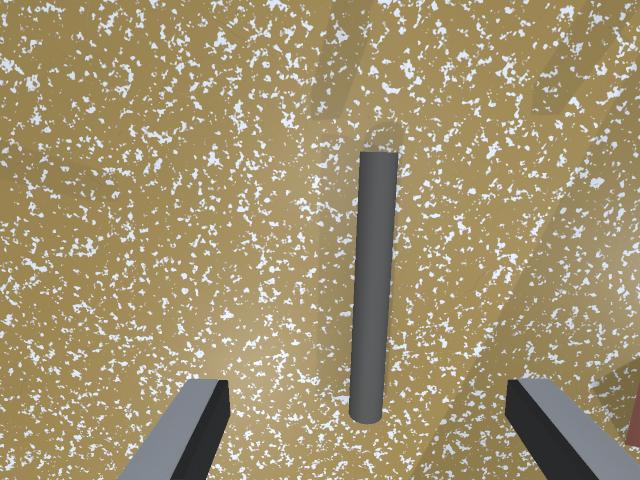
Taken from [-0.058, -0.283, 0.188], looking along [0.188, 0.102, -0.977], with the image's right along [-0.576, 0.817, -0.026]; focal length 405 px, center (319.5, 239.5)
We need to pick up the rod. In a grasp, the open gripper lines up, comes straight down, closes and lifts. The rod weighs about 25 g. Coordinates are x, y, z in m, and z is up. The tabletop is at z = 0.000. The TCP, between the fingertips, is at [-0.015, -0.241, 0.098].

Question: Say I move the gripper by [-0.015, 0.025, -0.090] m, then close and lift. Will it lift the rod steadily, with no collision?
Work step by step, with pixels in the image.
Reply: Open fingertips: [340, 287] and [487, 286]
Their height above the table: 0.007 m
Way in: clear.
The fingers overlap it by 0.009 m from their tips.
Width at the pads: 0.016 m
Once gripped, the pads press on it head-on.
Weight: about 25 g
Center of mass: [371, 292], 0.002 m horizontally from the middle of where it's gripped
The pads can hold that.
Answer: Yes.

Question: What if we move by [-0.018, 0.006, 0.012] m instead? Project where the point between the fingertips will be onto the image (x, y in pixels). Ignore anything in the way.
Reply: [444, 382]

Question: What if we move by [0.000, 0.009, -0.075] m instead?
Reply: [367, 305]

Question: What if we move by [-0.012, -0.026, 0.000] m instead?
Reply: [308, 300]

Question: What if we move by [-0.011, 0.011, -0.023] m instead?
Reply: [409, 344]
